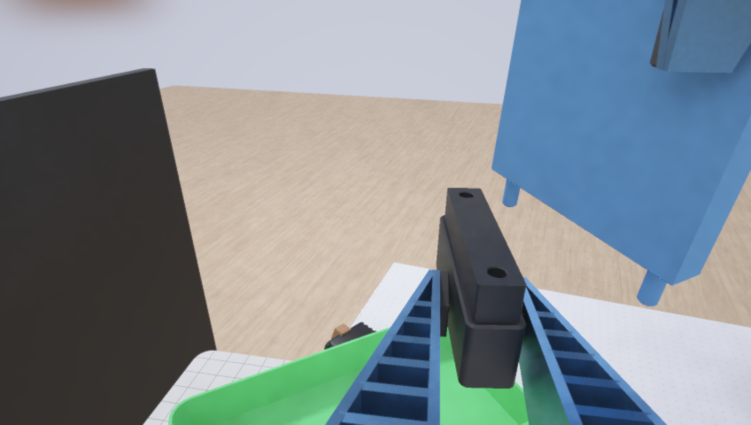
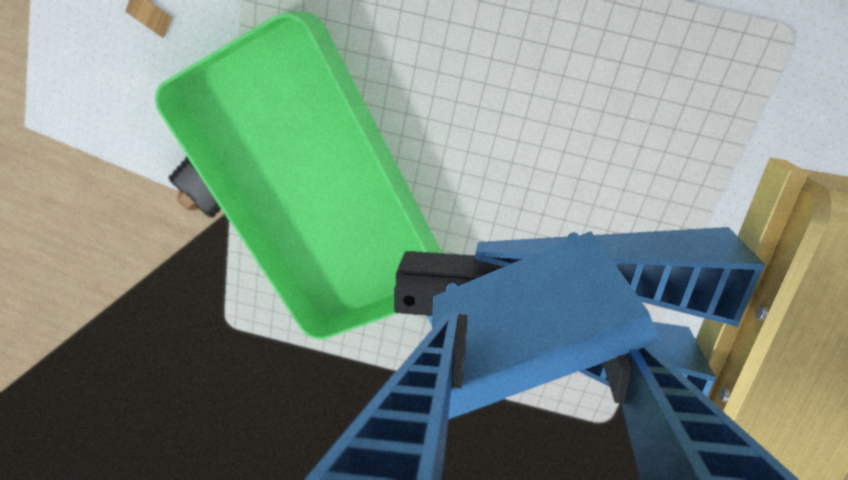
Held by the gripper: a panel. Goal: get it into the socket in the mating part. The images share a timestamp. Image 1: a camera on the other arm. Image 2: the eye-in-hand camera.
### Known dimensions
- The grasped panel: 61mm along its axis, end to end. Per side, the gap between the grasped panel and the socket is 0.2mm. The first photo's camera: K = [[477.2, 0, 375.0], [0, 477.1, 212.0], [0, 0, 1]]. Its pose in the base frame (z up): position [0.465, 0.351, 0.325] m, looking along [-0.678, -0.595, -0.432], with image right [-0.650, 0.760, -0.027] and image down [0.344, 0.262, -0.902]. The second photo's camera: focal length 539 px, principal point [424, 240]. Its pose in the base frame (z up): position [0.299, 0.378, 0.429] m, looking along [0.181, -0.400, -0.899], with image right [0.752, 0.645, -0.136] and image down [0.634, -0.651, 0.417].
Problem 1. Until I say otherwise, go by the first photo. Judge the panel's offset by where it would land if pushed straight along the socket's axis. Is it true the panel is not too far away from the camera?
Yes
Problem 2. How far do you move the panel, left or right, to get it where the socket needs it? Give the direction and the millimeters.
22 mm left
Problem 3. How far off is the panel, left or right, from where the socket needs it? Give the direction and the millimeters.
22 mm right
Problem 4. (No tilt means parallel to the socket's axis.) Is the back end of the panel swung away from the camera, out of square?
No
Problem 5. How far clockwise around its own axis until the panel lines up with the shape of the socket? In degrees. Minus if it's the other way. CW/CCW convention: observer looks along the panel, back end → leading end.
27
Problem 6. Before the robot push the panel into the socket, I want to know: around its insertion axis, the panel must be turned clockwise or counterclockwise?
Clockwise
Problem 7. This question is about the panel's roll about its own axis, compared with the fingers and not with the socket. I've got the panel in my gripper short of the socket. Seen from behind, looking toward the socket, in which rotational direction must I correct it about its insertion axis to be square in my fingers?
Clockwise
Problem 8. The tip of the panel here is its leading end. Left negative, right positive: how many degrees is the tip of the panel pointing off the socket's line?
-3°
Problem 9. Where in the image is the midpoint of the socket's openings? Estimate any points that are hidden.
[479, 227]
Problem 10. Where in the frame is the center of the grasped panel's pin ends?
[567, 246]
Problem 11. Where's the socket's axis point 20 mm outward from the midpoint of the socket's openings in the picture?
[488, 157]
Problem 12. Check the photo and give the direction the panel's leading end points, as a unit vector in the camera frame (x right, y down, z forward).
[-0.03, 0.85, 0.52]
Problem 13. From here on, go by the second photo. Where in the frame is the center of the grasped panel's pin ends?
[511, 263]
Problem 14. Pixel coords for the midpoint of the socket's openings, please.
[469, 305]
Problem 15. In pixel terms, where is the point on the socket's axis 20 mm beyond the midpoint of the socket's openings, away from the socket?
[466, 336]
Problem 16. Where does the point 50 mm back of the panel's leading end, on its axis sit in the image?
[534, 344]
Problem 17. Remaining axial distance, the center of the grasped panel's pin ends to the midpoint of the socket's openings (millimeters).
2 mm
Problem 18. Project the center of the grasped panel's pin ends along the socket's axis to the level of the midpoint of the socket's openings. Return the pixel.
[511, 260]
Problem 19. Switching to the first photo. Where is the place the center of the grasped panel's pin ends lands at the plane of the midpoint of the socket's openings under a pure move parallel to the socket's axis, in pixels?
[566, 254]
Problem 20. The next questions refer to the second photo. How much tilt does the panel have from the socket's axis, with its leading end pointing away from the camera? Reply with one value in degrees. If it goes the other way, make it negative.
1
